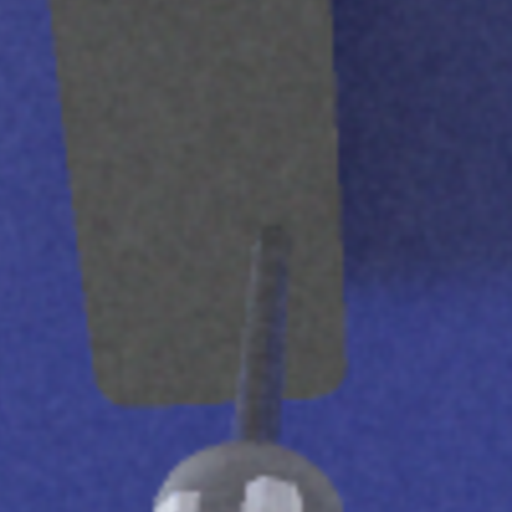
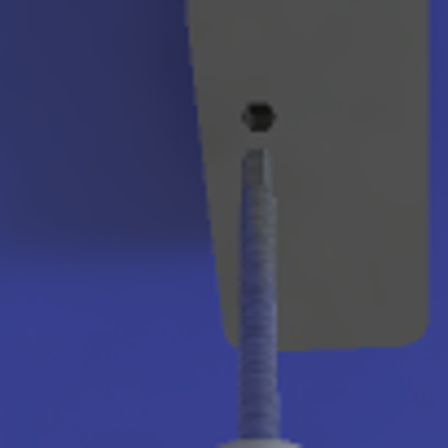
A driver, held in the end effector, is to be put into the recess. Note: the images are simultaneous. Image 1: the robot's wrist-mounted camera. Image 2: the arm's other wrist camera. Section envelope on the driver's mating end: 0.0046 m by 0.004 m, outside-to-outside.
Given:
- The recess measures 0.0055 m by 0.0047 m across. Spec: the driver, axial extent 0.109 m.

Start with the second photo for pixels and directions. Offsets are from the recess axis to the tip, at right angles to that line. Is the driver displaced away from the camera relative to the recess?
Yes

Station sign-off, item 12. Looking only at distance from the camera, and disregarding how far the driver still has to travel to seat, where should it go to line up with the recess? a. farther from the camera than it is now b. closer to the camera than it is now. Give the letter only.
b

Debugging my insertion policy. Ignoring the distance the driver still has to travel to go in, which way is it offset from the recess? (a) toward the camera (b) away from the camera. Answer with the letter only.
b

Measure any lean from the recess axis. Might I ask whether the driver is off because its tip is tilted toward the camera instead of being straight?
Yes

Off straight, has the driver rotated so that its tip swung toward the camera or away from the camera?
Toward the camera

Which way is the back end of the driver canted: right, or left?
It's canted right.

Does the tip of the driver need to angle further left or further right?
Further right
